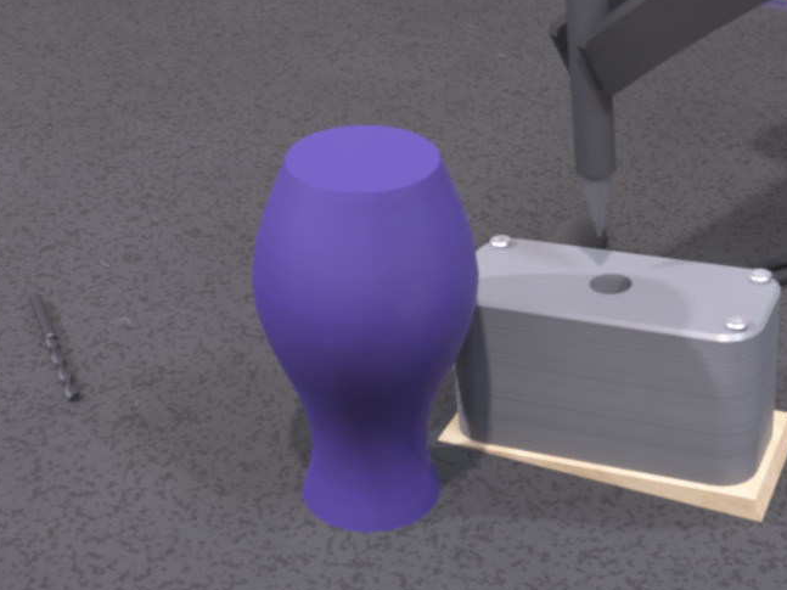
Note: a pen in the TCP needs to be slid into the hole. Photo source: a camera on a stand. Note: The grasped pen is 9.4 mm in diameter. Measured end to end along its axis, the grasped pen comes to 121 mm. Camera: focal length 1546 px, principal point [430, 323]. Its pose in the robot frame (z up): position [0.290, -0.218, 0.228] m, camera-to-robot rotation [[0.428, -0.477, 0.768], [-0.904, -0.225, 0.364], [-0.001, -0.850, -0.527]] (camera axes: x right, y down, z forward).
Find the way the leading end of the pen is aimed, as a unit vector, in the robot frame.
[-0.06, -0.14, -0.99]

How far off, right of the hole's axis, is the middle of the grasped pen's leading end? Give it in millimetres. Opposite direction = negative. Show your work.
Leading end at [599, 235], hole at [610, 283]
Gap along the axis ≈ 10.5 mm
Pushed straight in, it lands at [600, 275]
Its miss has a component of 10.2 px left
Scale that way ≈ 4.25 px/mm
Offset = 10.2 / 4.25 = 2.4 mm
Answer: -2.4

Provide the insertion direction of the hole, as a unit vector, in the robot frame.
[0.00, -0.07, -1.00]

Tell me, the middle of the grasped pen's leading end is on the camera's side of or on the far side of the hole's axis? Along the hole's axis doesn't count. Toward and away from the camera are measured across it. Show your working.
Leading end at [599, 235], hole at [610, 283]
Gap along the axis ≈ 10.5 mm
Pushed straight in, it lands at [600, 275]
Its miss has a component of 8.8 px away from the camera
Scale that way ≈ 2.03 px/mm
Offset = 8.8 / 2.03 = 4.3 mm
Answer: far side

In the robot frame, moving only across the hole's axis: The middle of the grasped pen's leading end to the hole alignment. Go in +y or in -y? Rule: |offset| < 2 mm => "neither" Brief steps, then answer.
Move right ≈ 2.4 mm, along [0.35, -0.94, 0.07]
Move away from the camera ≈ -4.3 mm, along [0.94, 0.34, -0.02]
y: 2.4 × -0.94 + -4.3 × 0.34 = -3.7 mm
Answer: -y

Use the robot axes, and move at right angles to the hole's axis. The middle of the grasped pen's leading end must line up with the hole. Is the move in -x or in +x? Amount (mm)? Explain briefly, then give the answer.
Move right ≈ 2.4 mm, along [0.35, -0.94, 0.07]
Move away from the camera ≈ -4.3 mm, along [0.94, 0.34, -0.02]
x: 2.4 × 0.35 + -4.3 × 0.94 = -3.2 mm
Answer: 3.2 mm -x

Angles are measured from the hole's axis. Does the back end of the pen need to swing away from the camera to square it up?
No

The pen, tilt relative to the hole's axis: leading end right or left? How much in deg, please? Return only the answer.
2 degrees right
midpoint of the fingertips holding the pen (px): [576, 62]
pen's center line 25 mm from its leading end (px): [594, 134]
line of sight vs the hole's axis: 61 degrees
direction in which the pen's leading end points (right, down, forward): [0.10, 0.90, 0.42]
